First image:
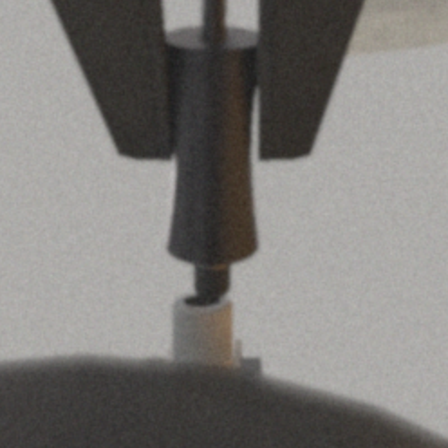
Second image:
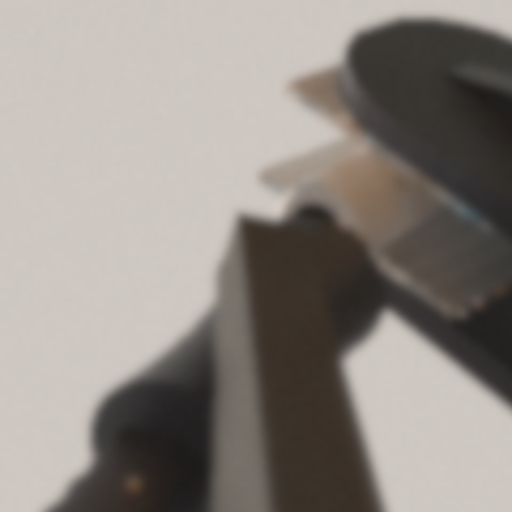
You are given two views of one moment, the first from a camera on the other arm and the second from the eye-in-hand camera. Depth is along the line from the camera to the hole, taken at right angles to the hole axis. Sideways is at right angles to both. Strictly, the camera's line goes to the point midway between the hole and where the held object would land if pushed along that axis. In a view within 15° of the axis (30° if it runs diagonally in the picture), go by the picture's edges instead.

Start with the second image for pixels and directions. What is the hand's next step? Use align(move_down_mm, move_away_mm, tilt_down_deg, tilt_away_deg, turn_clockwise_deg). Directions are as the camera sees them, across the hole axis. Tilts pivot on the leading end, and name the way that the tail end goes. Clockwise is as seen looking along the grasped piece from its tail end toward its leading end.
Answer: align(-2.2, 3.1, -9, 8, 0)
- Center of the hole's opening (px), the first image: (202, 301)
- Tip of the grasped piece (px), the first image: (212, 289)
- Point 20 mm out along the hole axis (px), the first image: (200, 134)
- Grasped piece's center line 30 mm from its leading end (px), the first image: (213, 34)
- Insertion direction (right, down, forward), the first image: [0.00, 0.99, 0.10]
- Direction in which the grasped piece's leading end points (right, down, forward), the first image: [-0.02, 0.95, 0.31]
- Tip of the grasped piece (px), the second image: (342, 251)
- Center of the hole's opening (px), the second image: (316, 231)
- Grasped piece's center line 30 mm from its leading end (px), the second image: (167, 459)
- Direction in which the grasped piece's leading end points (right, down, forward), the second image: [0.39, -0.48, 0.78]
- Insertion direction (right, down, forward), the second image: [0.57, -0.40, 0.72]
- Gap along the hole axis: 2.5 mm
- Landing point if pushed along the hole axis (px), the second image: (360, 240)
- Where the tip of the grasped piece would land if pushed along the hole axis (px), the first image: (212, 310)

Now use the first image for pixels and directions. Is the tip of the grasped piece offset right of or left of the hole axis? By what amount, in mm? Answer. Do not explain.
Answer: Right, 1.2 mm

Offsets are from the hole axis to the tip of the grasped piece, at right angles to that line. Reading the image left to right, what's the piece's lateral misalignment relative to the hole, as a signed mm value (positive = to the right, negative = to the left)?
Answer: +1.2 mm
